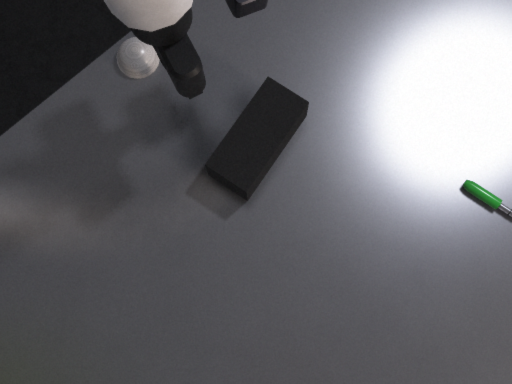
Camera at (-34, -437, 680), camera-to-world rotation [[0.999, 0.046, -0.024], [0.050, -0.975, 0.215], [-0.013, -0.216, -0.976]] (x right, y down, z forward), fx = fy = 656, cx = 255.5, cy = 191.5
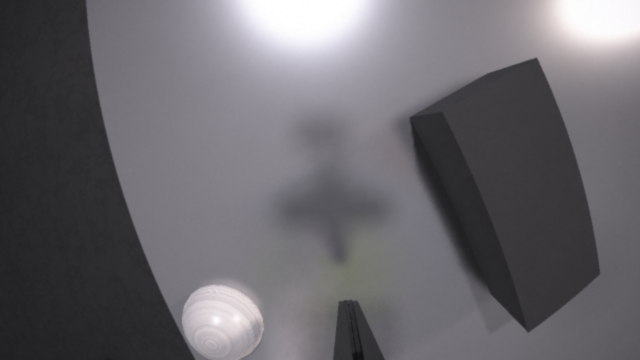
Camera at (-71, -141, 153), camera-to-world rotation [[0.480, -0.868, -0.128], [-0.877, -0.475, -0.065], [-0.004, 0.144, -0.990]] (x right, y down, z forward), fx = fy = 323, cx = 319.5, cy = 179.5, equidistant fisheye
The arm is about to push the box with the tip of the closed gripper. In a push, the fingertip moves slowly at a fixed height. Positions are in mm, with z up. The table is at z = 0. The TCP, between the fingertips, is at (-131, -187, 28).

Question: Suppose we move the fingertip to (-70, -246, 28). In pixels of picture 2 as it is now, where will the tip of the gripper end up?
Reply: (517, 246)

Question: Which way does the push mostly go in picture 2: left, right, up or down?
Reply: right

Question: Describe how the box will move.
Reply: It slides, and turns counterclockwise by about 20° (seen from above).
